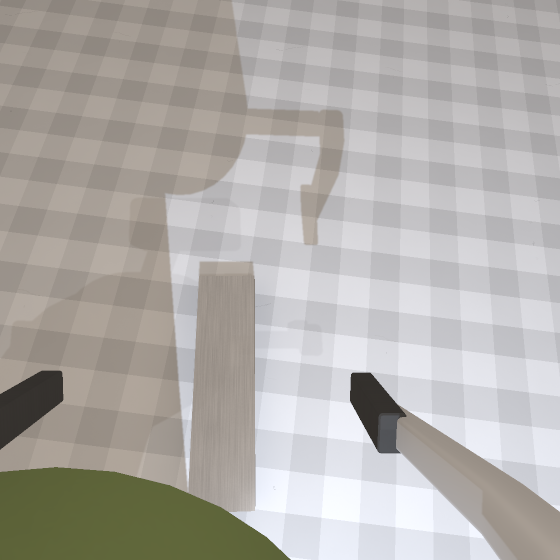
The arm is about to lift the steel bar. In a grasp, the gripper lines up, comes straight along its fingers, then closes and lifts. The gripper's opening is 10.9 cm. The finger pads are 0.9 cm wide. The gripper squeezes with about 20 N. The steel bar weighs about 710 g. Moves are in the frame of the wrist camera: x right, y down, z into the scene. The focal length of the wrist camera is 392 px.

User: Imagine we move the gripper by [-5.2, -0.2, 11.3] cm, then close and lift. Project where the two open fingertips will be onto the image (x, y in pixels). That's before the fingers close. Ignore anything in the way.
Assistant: [78, 337] and [243, 339]

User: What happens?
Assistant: A finger hits the steel bar on the way in.
